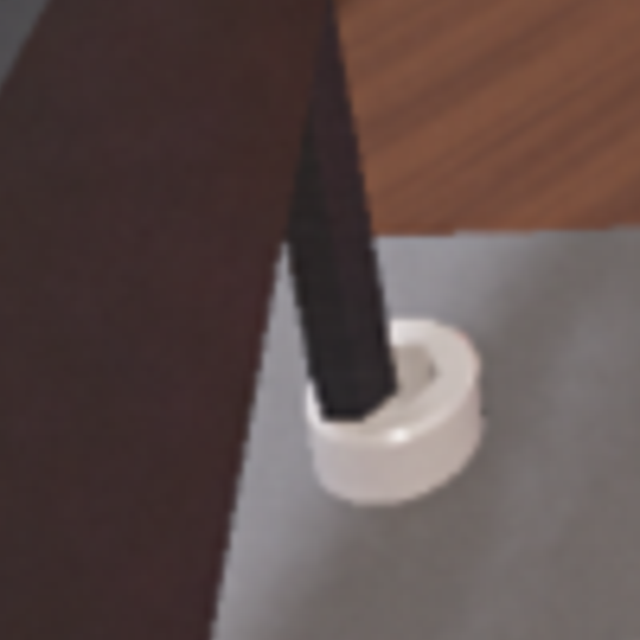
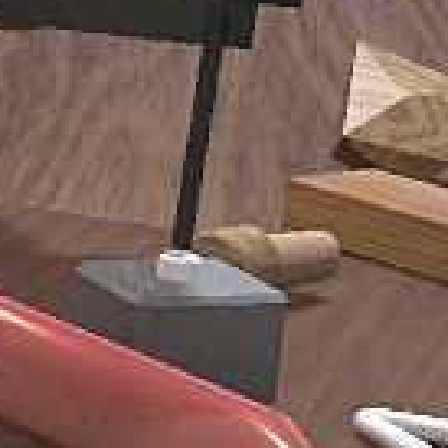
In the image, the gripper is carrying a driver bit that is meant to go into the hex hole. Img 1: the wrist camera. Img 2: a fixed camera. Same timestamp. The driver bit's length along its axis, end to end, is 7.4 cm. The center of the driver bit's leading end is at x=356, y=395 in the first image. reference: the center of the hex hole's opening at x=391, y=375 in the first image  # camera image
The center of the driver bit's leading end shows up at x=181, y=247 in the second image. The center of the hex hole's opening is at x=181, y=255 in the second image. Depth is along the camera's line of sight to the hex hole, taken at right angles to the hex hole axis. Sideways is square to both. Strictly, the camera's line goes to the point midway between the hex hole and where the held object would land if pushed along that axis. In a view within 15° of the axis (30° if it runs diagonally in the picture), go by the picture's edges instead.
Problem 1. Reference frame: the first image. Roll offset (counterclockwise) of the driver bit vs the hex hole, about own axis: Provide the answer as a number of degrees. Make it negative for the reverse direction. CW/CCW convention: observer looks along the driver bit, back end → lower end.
-6

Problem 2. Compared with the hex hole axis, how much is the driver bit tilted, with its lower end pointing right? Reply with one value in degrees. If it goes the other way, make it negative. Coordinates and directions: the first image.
+2

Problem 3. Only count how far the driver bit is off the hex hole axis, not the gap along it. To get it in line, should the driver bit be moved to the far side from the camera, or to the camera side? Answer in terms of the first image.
To the far side from the camera, 1.9 mm.

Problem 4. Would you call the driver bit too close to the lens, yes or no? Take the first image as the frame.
Yes

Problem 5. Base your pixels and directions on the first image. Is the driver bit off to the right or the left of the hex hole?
It's off to the left.

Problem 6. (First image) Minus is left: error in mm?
-1.8 mm
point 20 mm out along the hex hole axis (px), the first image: x=354, y=75
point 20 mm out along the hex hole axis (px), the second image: x=191, y=159
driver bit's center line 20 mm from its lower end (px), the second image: x=196, y=152
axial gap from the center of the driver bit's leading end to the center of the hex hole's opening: 1.1 mm
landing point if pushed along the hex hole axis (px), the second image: x=180, y=252
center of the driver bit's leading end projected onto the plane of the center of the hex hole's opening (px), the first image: x=358, y=411
